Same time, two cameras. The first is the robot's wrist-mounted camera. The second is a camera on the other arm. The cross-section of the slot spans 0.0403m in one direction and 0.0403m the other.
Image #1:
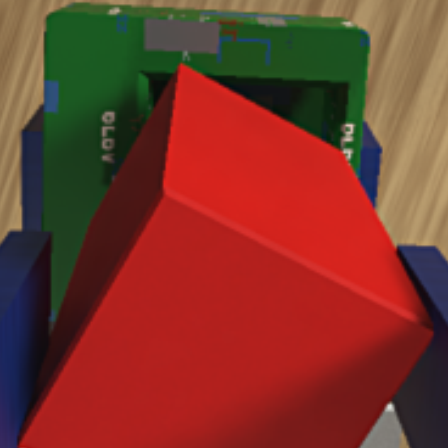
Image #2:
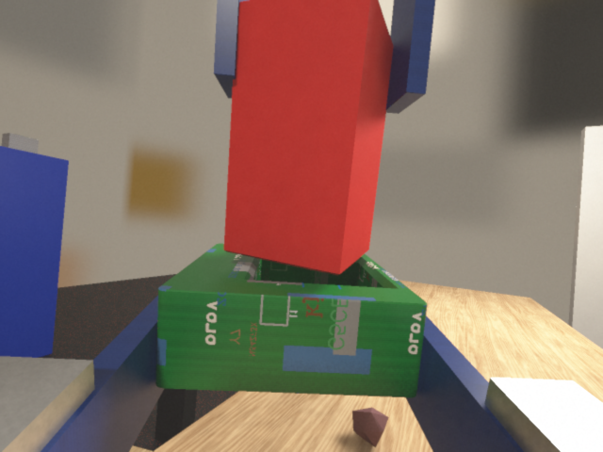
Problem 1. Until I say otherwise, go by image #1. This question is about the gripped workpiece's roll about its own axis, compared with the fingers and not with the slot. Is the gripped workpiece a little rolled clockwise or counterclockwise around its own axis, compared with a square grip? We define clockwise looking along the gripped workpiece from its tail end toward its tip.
Clockwise

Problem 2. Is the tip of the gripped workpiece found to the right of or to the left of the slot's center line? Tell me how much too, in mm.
4.8 mm left

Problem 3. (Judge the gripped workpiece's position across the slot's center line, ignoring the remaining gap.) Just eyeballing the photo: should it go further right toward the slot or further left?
It should go further right.

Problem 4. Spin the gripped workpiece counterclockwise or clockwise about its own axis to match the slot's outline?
Counterclockwise

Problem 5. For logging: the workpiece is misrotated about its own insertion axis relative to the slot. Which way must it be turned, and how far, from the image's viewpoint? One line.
counterclockwise 26 degrees

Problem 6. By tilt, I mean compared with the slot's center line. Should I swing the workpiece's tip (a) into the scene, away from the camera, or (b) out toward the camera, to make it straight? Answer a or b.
a
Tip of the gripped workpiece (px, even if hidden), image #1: (216, 185)
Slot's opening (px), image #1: (238, 178)
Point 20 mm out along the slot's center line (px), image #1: (242, 208)
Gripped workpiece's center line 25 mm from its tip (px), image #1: (218, 233)
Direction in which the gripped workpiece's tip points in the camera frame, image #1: [-0.07, -0.24, 0.97]
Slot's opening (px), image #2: (315, 266)
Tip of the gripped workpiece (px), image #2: (302, 251)
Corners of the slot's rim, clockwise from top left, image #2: (262, 251), (358, 257), (389, 286), (251, 278)
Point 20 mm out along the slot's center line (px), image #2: (319, 209)
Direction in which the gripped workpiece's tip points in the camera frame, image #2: [-0.09, 0.98, 0.15]
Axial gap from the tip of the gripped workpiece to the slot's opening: 5.0 mm
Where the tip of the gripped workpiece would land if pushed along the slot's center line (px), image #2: (301, 265)
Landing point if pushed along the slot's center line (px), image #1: (216, 179)

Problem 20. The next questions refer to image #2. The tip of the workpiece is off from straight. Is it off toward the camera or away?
away
